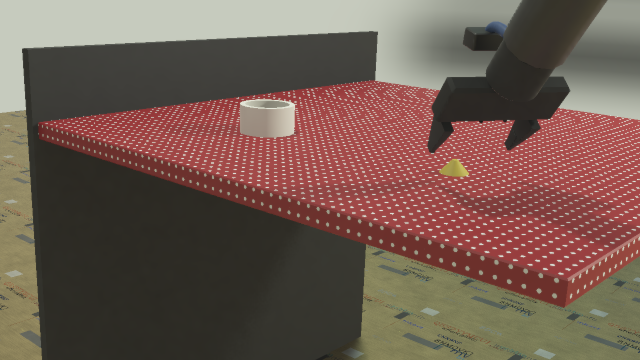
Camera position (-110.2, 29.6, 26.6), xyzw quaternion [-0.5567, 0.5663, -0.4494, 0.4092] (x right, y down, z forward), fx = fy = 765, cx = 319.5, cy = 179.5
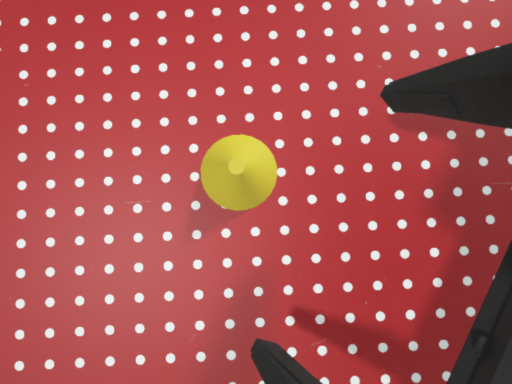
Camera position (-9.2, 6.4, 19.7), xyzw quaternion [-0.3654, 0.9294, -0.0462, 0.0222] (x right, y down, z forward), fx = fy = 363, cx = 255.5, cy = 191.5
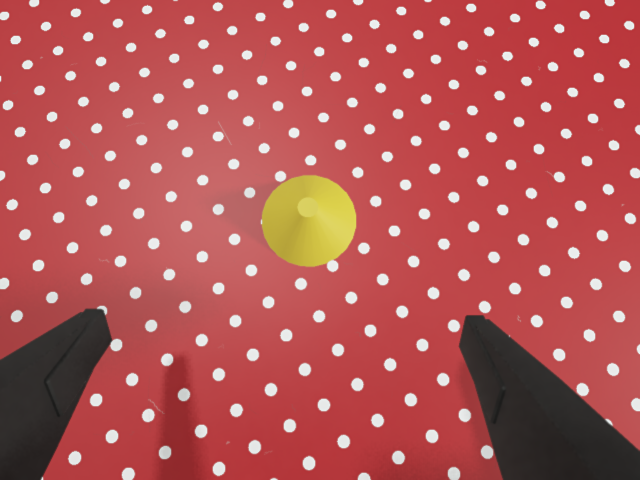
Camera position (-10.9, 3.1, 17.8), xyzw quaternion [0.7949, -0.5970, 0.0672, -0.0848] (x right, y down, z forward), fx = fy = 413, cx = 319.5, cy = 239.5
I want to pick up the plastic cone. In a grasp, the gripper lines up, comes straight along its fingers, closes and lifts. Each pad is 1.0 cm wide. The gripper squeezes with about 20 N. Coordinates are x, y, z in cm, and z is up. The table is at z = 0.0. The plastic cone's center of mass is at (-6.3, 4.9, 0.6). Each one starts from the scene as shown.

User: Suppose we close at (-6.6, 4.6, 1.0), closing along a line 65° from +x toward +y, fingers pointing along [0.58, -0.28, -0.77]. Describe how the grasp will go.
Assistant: It slips out of the fingers as they lift.

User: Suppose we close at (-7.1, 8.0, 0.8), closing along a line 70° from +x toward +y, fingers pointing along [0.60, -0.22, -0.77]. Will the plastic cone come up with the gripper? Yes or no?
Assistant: No
